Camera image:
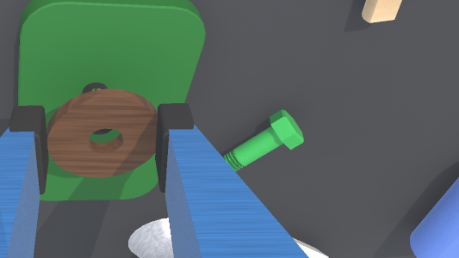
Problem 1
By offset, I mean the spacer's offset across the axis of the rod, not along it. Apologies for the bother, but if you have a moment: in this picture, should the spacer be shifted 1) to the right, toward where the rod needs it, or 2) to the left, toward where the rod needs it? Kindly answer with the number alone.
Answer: 2
